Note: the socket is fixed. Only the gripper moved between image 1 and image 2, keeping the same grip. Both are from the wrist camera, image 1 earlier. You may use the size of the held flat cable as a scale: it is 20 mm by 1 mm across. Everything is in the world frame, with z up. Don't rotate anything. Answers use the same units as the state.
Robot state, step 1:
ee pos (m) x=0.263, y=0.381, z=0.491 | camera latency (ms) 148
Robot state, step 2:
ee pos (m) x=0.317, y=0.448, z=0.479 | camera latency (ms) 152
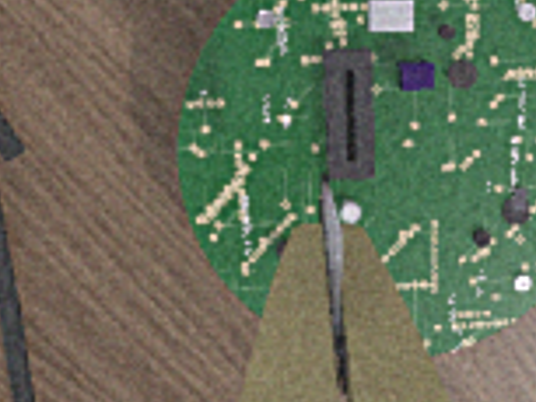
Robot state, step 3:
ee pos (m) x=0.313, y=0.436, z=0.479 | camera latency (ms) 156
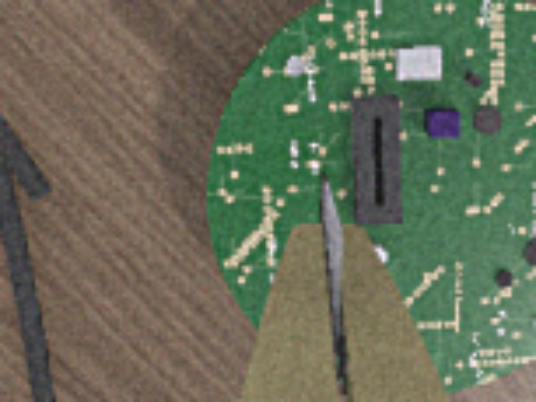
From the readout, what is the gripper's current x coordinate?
0.313
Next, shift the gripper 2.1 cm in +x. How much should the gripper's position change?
x=0.021, y=0.000, z=0.000
